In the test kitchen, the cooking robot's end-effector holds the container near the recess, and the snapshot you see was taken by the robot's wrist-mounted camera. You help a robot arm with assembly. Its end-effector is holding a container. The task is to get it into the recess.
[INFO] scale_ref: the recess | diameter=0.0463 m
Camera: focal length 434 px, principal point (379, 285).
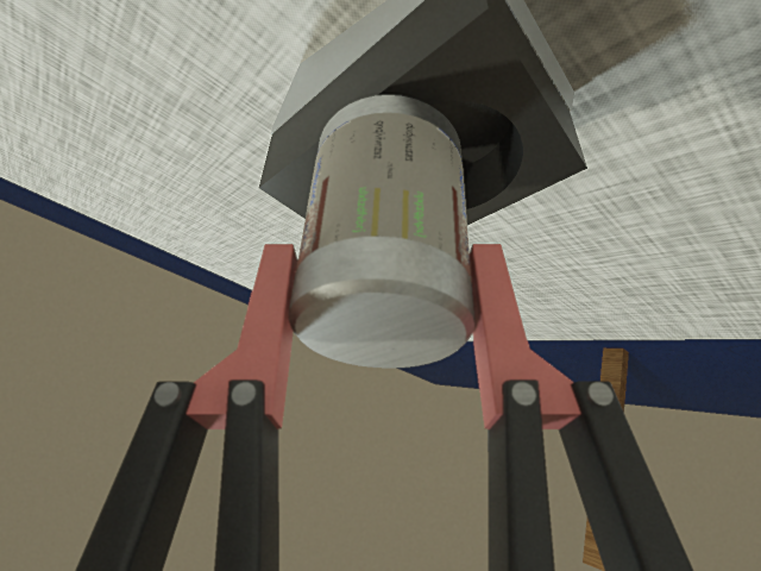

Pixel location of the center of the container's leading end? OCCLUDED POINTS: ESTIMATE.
(389, 154)

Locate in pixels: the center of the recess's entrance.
(448, 164)

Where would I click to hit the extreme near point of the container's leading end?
(384, 97)

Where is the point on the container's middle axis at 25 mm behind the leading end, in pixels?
(386, 214)

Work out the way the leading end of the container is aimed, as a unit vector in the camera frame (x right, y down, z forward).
[0.05, -0.85, 0.53]

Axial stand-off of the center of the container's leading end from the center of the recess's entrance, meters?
0.0014 m

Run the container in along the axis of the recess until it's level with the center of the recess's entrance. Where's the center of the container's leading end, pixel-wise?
(389, 151)

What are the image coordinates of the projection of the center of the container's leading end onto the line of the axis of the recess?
(449, 167)

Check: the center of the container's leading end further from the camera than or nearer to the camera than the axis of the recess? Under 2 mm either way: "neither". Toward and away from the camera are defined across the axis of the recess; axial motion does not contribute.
nearer
